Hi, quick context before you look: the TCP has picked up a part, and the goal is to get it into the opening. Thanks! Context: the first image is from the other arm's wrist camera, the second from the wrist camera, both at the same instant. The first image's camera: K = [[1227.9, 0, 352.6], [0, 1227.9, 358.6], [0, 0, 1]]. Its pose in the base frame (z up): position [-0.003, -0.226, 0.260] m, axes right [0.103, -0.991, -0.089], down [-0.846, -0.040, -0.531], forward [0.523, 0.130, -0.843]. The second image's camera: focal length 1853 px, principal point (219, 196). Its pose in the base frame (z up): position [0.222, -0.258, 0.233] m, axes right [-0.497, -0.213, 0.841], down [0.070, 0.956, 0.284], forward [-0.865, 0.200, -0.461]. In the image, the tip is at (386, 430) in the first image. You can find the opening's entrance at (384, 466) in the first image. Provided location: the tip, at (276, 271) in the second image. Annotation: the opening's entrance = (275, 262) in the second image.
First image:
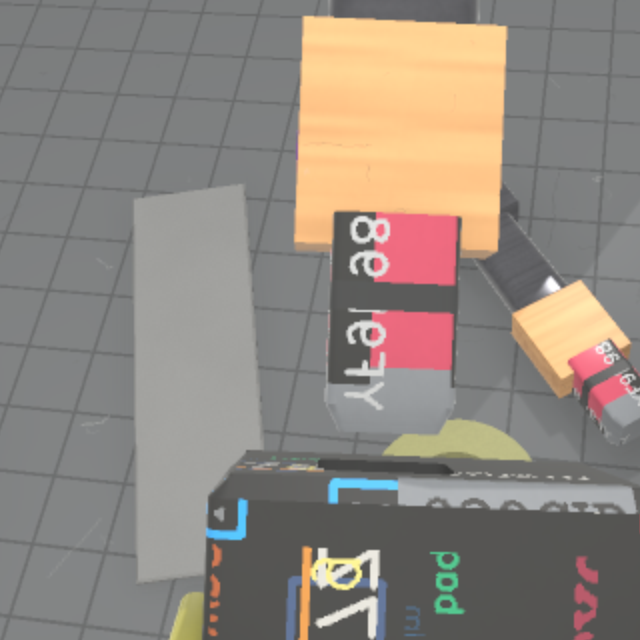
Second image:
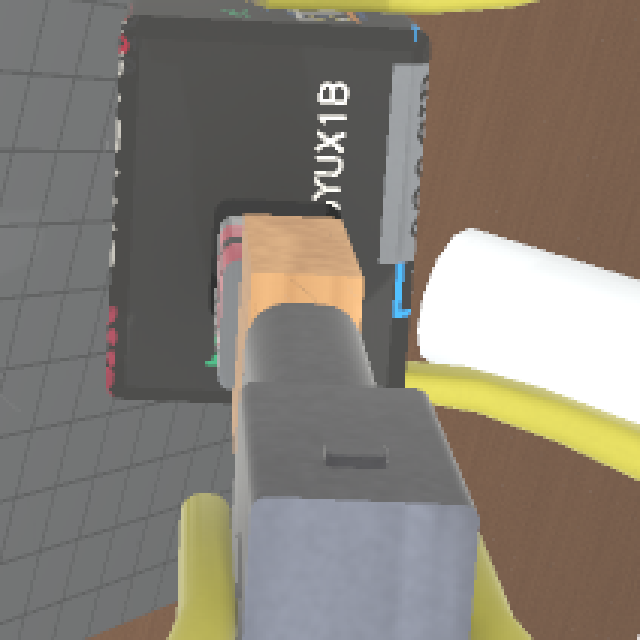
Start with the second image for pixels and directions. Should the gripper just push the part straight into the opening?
Yes. It's lined up and straight, so slide it straight in.

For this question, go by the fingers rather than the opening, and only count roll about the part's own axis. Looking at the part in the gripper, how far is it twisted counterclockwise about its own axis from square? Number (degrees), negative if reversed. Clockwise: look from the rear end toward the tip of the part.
0

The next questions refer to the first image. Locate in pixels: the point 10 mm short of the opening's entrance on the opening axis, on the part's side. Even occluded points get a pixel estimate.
(388, 366)

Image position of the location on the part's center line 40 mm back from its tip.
(402, 29)

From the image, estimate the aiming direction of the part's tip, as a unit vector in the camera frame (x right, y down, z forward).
[-0.04, 1.00, 0.00]

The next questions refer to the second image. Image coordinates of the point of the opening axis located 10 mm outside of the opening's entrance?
(280, 287)

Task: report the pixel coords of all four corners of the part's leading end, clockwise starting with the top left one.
(232, 223), (327, 227), (321, 318), (227, 314)

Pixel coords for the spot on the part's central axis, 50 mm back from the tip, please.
(308, 433)

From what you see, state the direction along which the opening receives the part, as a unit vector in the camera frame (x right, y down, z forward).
[-0.02, -0.21, 0.98]

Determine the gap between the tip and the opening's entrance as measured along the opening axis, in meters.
0.0036 m

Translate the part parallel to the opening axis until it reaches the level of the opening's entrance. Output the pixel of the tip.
(275, 262)

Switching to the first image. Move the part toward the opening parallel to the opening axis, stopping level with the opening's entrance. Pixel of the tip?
(384, 466)
